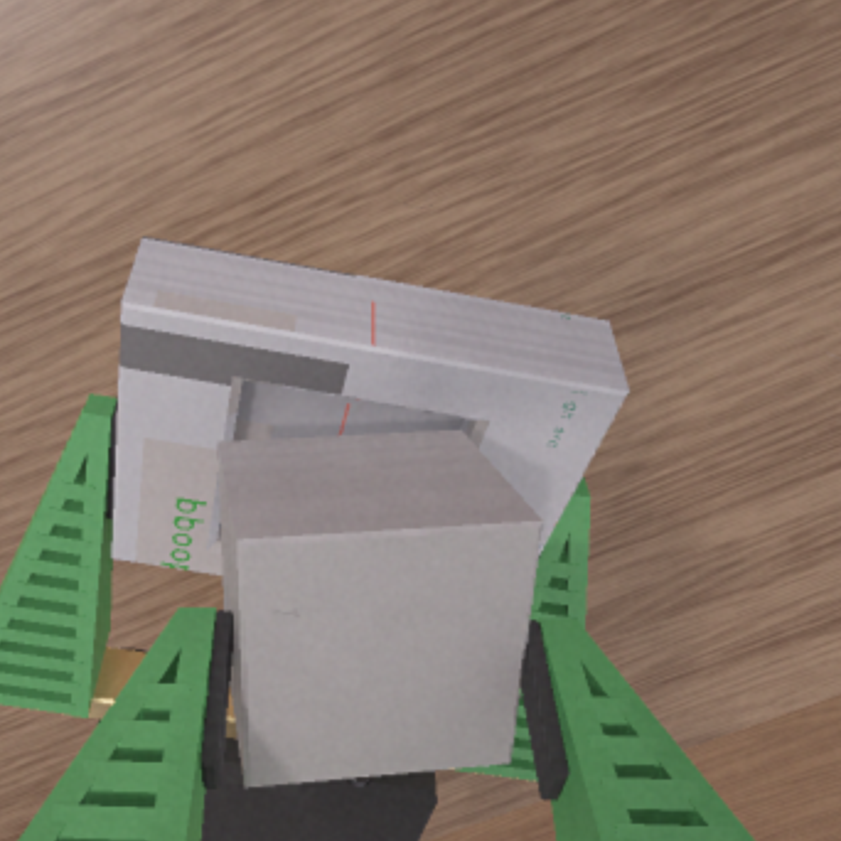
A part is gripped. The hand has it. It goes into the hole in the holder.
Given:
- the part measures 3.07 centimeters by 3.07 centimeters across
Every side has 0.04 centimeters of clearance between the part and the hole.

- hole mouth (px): (336, 491)
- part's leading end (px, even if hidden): (337, 544)
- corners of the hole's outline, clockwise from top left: (241, 386), (477, 426), (414, 579), (215, 547)
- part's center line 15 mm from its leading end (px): (360, 600)
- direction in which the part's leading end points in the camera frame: [-0.13, -0.45, 0.88]
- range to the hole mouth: 13.5 cm
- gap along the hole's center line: 12.7 mm
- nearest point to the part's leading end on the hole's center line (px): (333, 557)
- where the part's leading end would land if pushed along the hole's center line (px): (340, 478)
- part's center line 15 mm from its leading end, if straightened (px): (334, 635)

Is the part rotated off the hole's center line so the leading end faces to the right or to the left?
left

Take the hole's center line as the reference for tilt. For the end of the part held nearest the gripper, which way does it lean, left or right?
right

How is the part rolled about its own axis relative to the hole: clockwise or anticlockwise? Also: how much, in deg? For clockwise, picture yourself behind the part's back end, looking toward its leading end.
anticlockwise, 9°

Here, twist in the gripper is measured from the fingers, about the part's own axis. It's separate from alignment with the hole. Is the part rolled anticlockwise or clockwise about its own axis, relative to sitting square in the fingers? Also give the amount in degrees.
anticlockwise, 1°

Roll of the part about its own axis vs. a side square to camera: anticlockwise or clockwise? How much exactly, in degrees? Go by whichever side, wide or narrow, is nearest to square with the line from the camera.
clockwise, 21°

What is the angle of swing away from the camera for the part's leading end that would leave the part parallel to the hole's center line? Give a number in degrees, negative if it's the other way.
-21

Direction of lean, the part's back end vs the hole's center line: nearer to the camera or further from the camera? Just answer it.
nearer

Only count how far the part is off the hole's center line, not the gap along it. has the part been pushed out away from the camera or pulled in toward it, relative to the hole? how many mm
pulled in toward the camera, 2.5 mm

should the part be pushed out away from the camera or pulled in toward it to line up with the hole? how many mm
pushed out away from the camera, 2.5 mm
